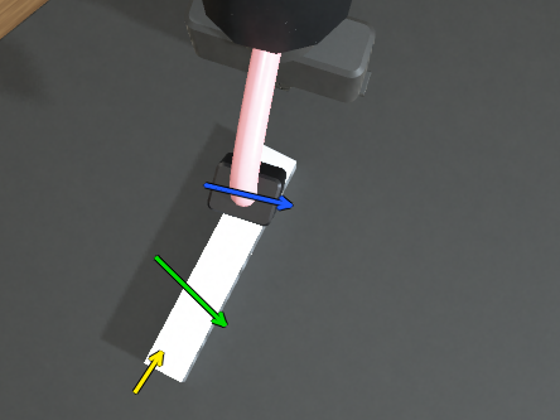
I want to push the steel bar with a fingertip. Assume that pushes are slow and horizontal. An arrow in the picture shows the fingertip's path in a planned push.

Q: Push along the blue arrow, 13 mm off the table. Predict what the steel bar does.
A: It slides, and turns clockwise by about 25° (seen from above).
